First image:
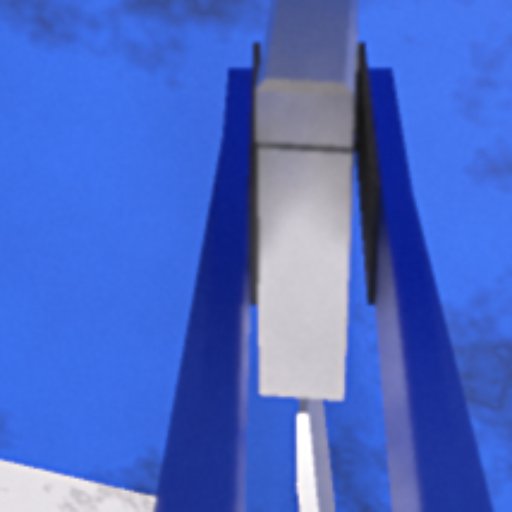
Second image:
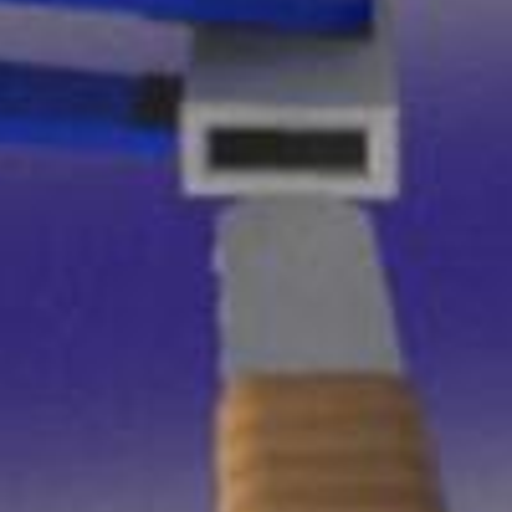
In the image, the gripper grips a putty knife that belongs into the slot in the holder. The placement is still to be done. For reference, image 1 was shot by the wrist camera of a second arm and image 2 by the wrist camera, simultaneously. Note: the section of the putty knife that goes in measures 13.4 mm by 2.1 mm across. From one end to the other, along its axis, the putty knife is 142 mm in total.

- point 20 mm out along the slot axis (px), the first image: (306, 441)
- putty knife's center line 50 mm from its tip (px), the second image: (316, 395)
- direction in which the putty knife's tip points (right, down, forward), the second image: [-0.06, -0.31, 0.95]
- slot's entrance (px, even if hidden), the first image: (307, 323)
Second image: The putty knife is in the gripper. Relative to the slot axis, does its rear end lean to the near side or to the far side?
near side
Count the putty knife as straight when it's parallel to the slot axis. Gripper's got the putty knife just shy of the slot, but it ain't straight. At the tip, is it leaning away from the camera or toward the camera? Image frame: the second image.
Away
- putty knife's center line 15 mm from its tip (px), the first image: (314, 470)
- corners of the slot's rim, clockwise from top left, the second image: (209, 130), (370, 132), (369, 171), (209, 170)
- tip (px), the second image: (289, 197)
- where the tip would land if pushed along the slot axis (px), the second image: (290, 154)
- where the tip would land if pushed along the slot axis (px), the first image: (305, 323)
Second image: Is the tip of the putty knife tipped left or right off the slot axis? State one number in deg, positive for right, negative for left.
-3
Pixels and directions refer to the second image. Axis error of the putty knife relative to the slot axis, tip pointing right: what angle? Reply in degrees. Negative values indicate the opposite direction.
-3
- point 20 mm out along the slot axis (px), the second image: (288, 232)
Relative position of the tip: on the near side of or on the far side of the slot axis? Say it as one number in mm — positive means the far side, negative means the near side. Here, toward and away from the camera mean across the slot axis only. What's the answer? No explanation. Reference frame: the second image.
0.3
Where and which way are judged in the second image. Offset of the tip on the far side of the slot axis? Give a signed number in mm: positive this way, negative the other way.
0.3
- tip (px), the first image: (304, 390)
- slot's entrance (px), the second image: (290, 151)
